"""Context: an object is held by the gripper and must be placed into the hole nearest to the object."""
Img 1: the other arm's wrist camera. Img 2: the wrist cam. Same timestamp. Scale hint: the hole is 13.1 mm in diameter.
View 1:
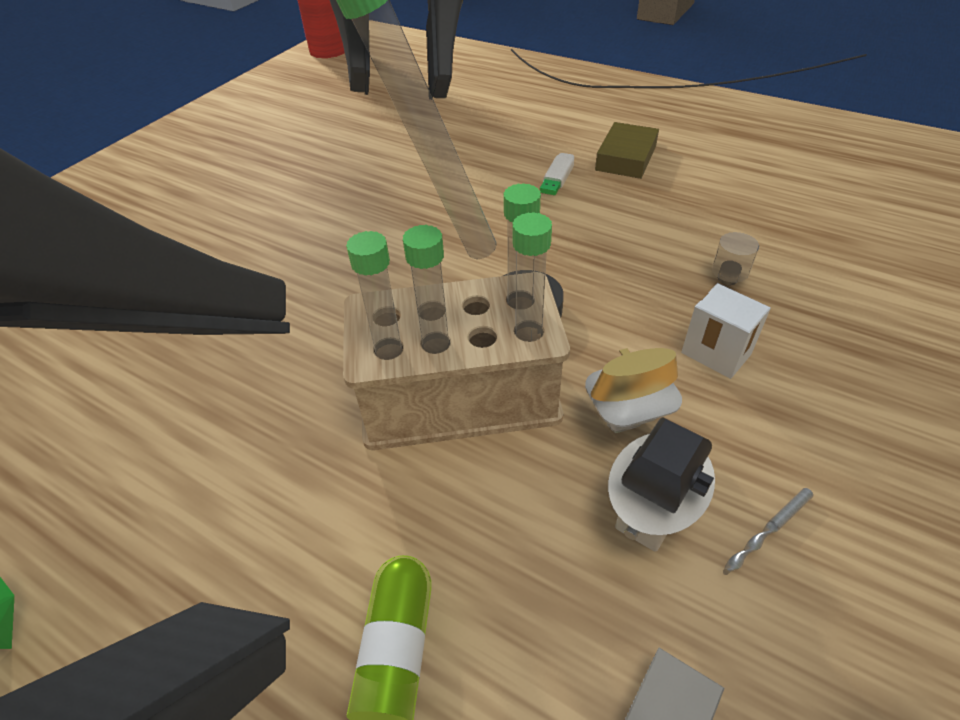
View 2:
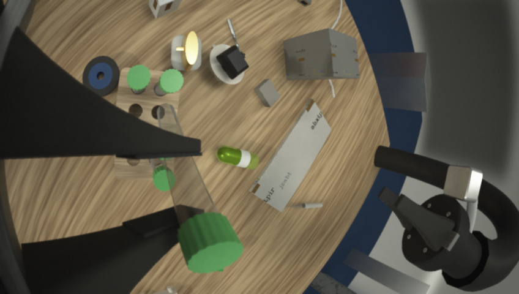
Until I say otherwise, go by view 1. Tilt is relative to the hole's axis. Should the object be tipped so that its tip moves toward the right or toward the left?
Its tip should move toward the left.

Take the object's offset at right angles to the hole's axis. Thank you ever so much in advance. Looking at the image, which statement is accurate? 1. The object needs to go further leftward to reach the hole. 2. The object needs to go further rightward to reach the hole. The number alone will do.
1

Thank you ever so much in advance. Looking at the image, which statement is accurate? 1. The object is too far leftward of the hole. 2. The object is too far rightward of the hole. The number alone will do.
2
